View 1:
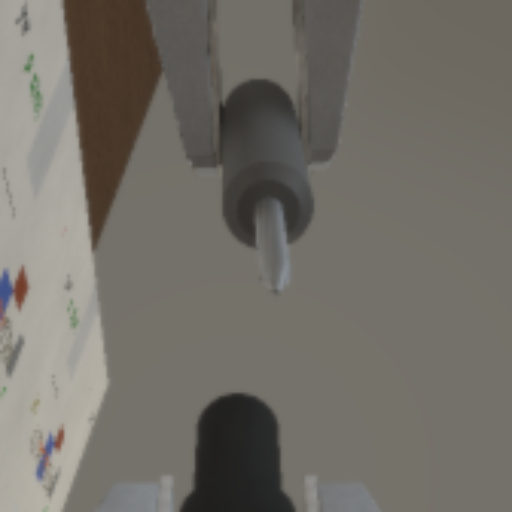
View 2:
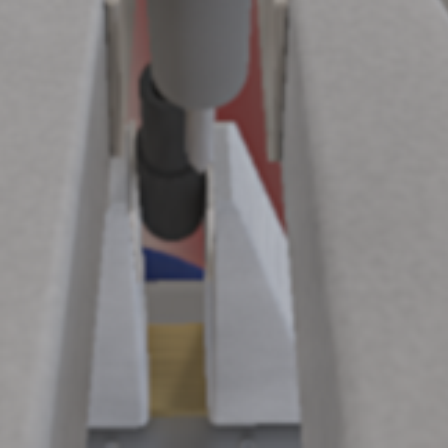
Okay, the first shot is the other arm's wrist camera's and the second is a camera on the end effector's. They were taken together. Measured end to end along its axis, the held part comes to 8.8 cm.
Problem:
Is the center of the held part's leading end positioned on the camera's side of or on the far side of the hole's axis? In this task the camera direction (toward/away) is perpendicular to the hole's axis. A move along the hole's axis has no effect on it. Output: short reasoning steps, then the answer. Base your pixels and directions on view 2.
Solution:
View 2: leading end at (200, 171), hole at (168, 82)
View 1: leading end at (277, 292), hole at (237, 428)
Let g be the gap along the axis, d the offset away from view 2's camera, and s the offset to the right in view 2
s ≈ 5.0 mm
In view 2 it looks -13.1 mm out along the axis: 0.46 g + 0.89 d - 0.02 s = -13.1
In view 1 it looks 15.8 mm out along the axis: 0.44 g - 0.9 d + 0.02 s = 15.8
Solving: g = 2.8 mm, d = -16.1 mm
Answer: Camera's side

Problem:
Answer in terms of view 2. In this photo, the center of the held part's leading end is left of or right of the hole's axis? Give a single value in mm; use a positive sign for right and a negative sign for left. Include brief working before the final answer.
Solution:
Leading end at (200, 171), hole at (168, 82)
Gap along the axis ≈ 2.9 mm
Pushed straight in, it lands at (200, 179)
Its miss has a component of 31.6 px right
Scale that way ≈ 6.33 px/mm
Offset = 31.6 / 6.33 = 5.0 mm
Answer: 5.0

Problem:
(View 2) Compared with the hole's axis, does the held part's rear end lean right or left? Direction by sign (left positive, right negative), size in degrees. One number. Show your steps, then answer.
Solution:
Leading end at (200, 171)
30 mm back along its center line: (199, 77)
If it were straight, that would be at (202, 77)
The difference has a component of 2.5 px left
At about 7.53 px/mm, that's 2.5 / 7.53 = 0.3 mm
Its rear end leans asin(0.3 / 30) = 1° that way, so its leading end points right
Answer: 1
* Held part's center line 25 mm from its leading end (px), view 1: (270, 225)
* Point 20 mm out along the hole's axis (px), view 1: (237, 362)
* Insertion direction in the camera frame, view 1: [0.00, 0.47, -0.88]
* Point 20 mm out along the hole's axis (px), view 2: (166, 19)
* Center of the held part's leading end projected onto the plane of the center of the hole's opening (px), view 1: (277, 301)
